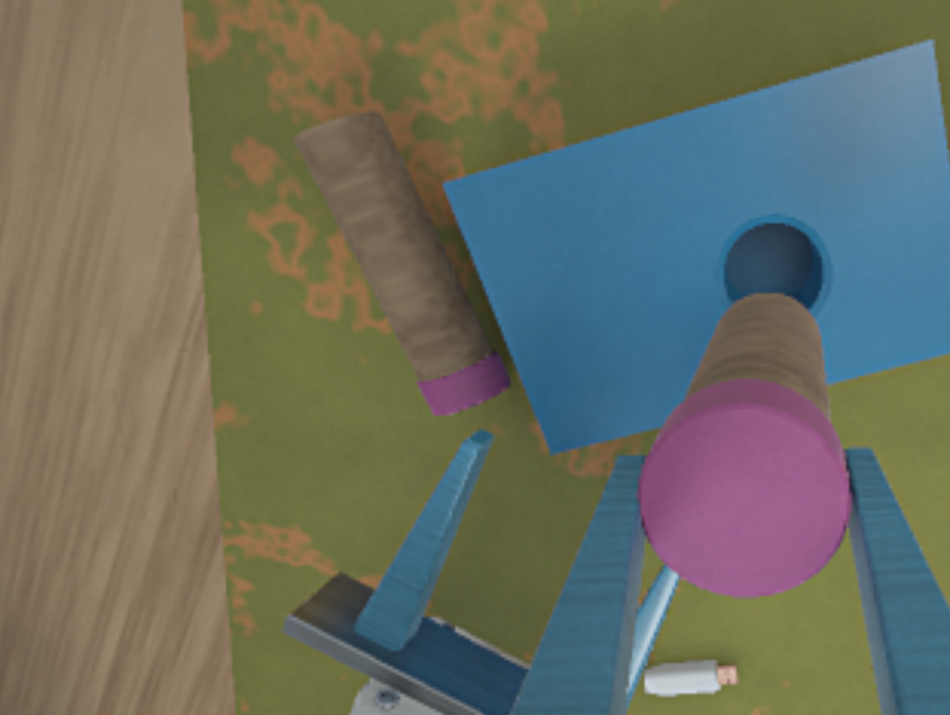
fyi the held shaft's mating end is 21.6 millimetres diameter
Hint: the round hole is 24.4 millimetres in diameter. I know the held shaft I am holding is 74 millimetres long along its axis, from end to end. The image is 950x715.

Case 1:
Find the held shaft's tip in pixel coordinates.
[767, 348]

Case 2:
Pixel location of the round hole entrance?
[773, 276]

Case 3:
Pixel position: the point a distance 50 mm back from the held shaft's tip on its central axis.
[754, 434]

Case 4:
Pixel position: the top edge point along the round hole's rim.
[774, 223]

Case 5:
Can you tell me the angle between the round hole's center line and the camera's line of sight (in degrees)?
9 deg

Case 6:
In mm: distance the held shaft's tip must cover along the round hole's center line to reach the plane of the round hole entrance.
Can't tell exactly from nearly end-on: about 23 to 43 mm. A look from the side would settle it.

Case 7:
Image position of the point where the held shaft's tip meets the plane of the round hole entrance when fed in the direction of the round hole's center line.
[761, 308]

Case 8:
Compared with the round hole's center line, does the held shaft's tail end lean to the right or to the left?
left

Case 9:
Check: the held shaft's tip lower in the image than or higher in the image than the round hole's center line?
lower

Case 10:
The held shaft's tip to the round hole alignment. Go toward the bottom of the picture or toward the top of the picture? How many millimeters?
up, 8 mm
